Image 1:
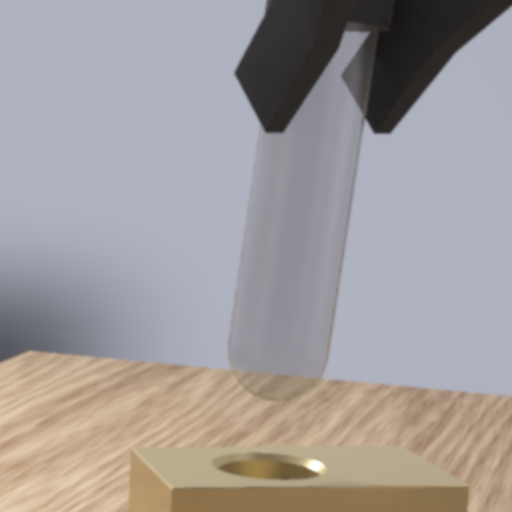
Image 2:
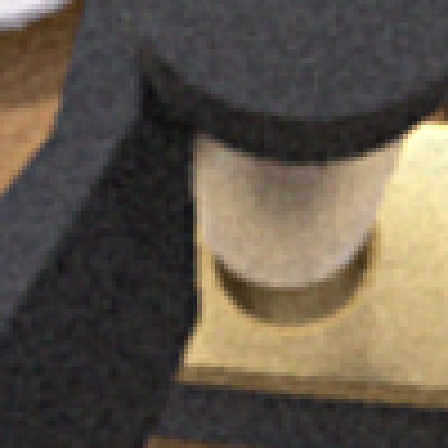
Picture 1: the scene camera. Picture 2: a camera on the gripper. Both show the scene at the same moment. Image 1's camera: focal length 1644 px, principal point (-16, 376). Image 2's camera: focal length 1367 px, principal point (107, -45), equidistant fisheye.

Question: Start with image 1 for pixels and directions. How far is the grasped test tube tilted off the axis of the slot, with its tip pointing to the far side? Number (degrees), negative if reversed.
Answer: -3.2
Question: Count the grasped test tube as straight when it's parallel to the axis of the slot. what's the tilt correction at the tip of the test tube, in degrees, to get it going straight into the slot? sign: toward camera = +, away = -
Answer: -3.2°
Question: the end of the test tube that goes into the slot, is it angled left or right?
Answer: left
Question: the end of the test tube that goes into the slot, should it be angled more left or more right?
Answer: right
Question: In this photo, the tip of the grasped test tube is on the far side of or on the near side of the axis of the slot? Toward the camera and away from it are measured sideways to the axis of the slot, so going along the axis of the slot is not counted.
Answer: Far side
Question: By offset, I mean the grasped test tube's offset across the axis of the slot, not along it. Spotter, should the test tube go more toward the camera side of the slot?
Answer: Yes
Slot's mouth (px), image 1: (268, 465)
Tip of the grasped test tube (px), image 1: (270, 399)
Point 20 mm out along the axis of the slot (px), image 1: (273, 391)
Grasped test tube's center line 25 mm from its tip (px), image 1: (284, 305)
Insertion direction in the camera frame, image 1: [-0.02, 0.98, 0.18]
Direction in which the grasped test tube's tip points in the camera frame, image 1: [-0.12, 0.98, 0.14]
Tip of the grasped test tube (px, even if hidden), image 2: (283, 215)
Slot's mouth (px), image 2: (290, 246)
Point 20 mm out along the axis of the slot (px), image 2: (280, 225)
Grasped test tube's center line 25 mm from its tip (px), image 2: (287, 179)
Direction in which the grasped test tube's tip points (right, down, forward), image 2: [0.10, 0.38, 0.92]
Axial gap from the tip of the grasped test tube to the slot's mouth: 17.4 mm
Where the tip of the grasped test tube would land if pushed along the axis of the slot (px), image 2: (292, 234)
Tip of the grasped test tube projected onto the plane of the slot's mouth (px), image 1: (267, 464)
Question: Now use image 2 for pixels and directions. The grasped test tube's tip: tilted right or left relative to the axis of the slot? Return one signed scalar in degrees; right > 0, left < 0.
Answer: -5.9
